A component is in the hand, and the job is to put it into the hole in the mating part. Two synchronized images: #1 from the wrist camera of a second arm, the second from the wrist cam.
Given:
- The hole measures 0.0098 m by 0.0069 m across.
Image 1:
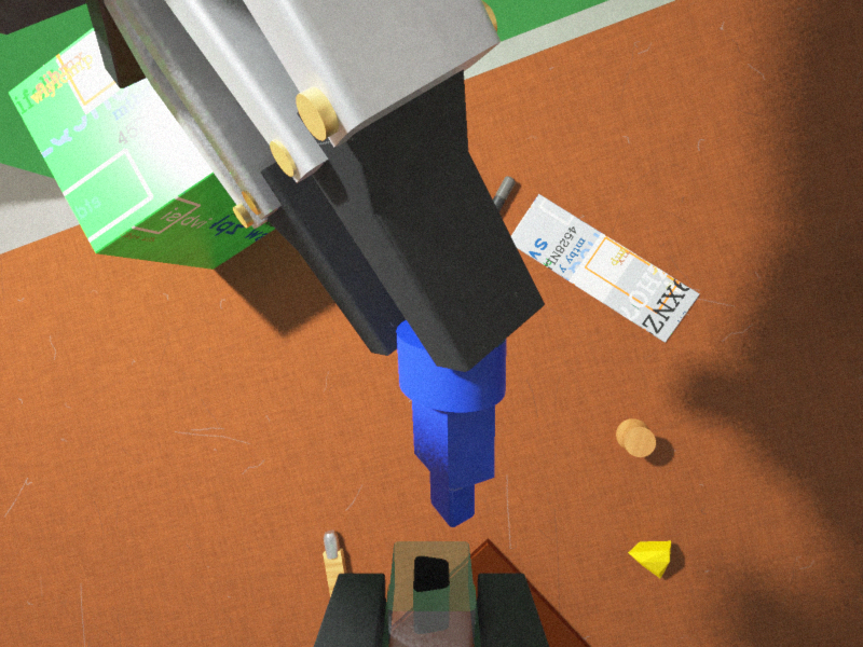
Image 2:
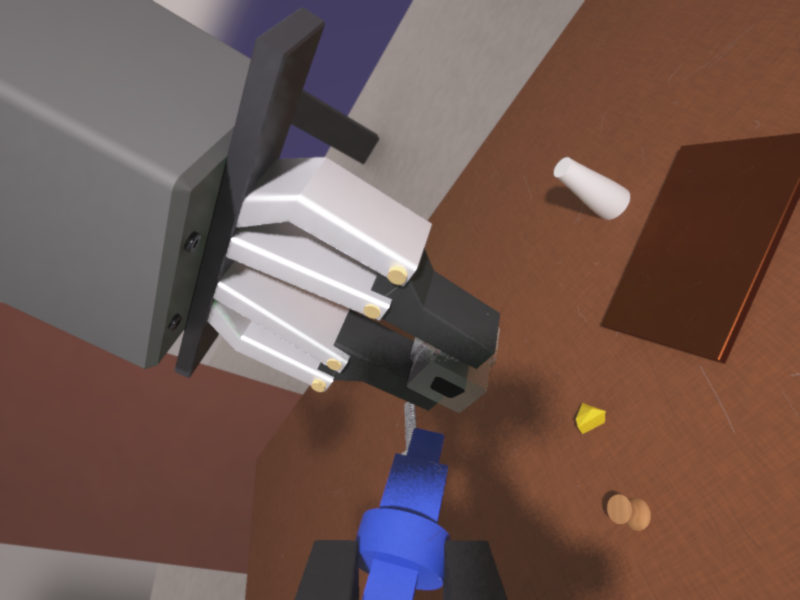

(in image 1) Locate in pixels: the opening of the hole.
x=431, y=573
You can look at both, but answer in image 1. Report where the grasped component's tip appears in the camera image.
x=453, y=510
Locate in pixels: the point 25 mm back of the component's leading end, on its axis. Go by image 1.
x=451, y=389
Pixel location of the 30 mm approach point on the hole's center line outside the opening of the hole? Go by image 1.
x=431, y=434
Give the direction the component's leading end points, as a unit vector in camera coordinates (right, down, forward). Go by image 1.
[0.03, 0.95, 0.31]
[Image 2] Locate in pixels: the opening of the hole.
x=445, y=388
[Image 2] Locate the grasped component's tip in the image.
x=428, y=436
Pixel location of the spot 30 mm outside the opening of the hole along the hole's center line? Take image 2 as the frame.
x=425, y=486
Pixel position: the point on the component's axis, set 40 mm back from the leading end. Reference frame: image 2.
x=390, y=592
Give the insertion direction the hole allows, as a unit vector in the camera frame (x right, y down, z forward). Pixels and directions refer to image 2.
[0.23, -0.68, 0.70]
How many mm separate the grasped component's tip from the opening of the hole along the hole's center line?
14.3 mm
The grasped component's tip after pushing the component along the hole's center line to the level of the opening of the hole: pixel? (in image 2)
x=437, y=394
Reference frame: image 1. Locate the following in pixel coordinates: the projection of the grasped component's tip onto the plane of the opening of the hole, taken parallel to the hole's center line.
x=452, y=574
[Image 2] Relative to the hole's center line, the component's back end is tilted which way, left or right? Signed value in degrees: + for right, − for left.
-1
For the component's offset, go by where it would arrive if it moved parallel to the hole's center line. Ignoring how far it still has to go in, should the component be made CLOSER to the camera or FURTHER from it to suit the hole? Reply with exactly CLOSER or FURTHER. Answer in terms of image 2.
CLOSER
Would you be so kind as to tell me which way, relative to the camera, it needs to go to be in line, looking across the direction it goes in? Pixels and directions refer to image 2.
Toward the camera
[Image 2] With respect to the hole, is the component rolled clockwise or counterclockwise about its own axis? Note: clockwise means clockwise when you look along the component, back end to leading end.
Counterclockwise
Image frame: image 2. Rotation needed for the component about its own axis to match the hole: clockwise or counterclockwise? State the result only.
Clockwise
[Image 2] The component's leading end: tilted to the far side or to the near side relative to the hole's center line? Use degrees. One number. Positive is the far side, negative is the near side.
2
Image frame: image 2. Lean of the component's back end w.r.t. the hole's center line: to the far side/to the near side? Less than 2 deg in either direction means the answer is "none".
Near side
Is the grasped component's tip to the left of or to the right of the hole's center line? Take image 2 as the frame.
Left
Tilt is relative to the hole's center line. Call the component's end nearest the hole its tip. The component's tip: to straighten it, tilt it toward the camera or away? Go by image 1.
Toward, by 2°.
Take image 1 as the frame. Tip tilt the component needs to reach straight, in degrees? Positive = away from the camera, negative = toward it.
-2°
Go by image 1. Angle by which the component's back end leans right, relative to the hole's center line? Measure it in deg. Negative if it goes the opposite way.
-2
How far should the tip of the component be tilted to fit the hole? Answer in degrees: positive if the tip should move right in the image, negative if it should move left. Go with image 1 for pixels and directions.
-2°
